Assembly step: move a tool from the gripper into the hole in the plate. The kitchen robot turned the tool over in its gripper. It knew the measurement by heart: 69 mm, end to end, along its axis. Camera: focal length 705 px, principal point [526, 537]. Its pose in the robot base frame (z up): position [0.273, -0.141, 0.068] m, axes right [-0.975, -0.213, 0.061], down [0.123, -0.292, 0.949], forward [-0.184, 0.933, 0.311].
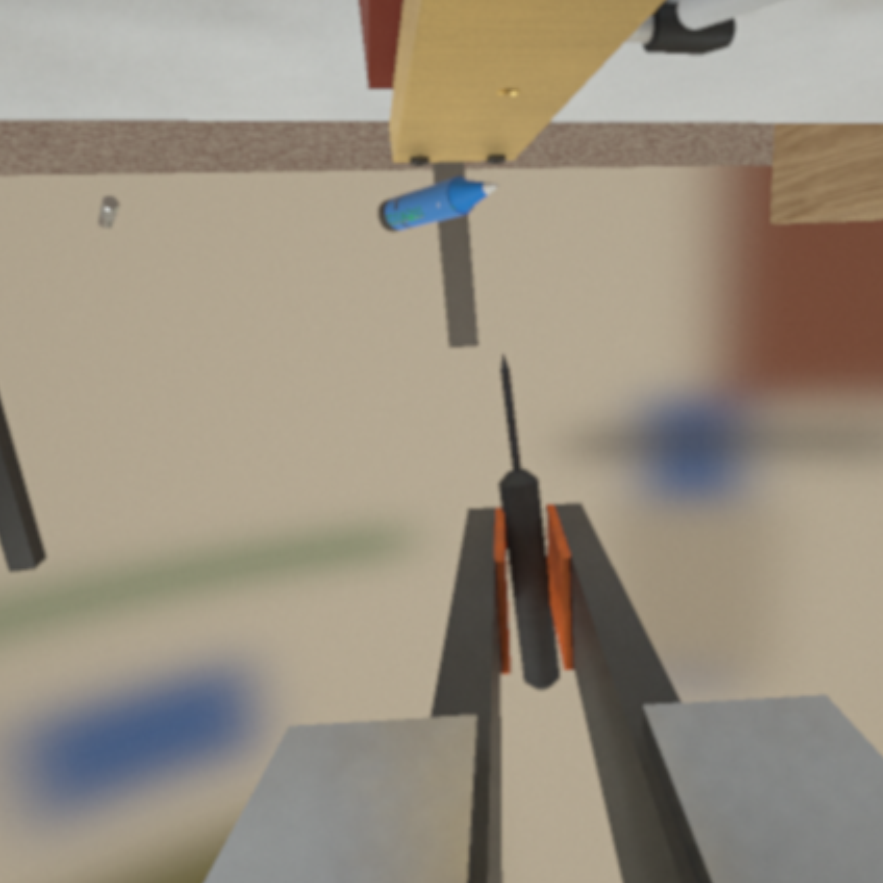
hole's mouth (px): [509, 92]
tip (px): [503, 354]
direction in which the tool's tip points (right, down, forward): [-0.11, -0.95, -0.30]
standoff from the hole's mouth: 41 mm
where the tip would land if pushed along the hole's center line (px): [485, 103]
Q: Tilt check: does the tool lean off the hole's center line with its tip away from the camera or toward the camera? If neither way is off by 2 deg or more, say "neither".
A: neither
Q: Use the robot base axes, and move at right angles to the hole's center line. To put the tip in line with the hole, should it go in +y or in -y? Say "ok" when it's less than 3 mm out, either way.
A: -y
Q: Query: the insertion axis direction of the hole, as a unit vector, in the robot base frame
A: [0.00, 0.00, -1.00]
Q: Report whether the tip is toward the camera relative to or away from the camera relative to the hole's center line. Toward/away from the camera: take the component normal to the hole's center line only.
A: away
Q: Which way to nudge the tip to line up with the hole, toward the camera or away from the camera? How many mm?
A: toward, 5 mm
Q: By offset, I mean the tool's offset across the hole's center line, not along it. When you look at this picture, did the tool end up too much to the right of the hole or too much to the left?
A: left
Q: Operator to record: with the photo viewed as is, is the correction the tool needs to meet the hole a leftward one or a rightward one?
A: Rightward
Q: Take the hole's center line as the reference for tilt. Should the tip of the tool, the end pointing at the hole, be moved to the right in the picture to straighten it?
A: Yes
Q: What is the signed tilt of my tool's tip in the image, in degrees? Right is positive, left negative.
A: -3.0°
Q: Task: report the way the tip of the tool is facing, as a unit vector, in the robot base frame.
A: [0.05, 0.02, -1.00]
